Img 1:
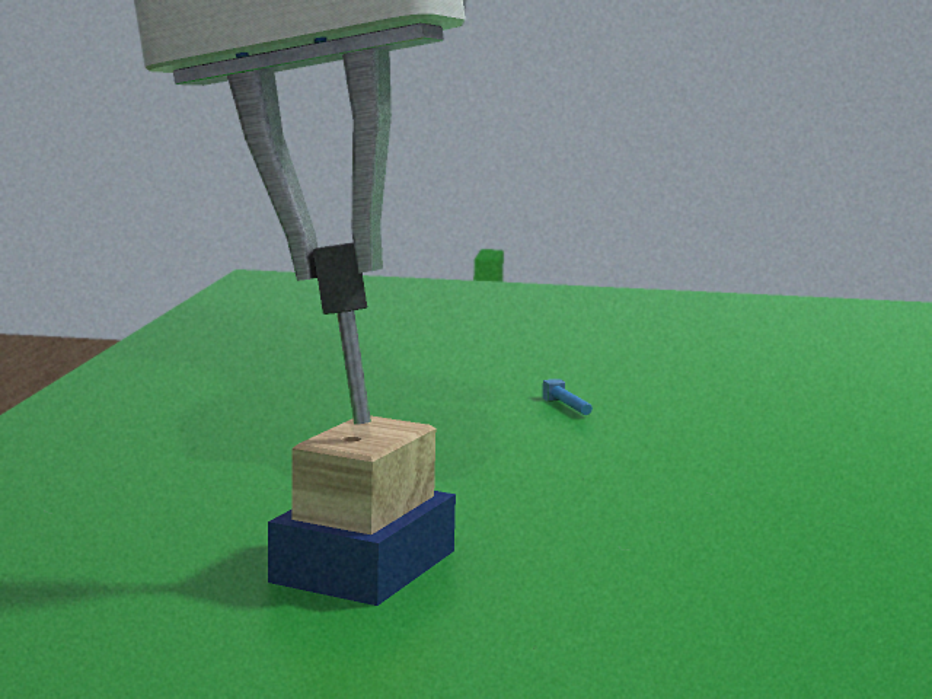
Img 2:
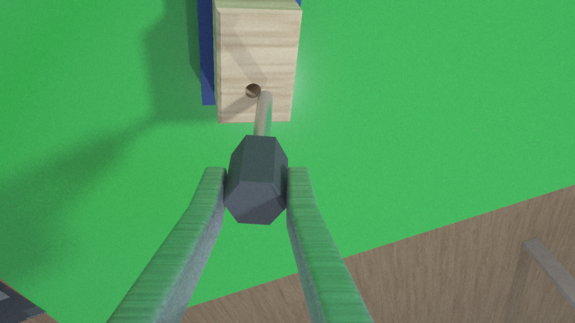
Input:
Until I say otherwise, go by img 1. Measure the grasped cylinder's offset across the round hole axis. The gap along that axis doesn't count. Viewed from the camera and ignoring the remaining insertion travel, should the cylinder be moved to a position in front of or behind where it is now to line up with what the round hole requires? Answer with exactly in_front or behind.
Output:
behind
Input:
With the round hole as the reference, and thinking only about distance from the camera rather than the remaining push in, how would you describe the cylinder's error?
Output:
Closer to the camera than the target
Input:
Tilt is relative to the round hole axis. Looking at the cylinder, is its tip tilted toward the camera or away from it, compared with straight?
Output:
toward
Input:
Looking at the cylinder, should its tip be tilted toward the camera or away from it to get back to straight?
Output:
away
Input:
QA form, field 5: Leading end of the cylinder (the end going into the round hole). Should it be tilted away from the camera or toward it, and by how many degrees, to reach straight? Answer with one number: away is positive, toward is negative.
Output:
7°
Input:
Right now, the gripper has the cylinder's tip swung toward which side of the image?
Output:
Right
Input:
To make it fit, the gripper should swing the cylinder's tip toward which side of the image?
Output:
Left
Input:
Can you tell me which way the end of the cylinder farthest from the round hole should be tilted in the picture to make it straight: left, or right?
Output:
Right
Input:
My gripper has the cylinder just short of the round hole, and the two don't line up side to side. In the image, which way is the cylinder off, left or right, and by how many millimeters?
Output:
Right, 4.5 mm
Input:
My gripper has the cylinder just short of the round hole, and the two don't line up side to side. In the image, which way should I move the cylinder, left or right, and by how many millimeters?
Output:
Left, 4.5 mm
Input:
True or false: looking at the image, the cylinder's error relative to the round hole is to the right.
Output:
True
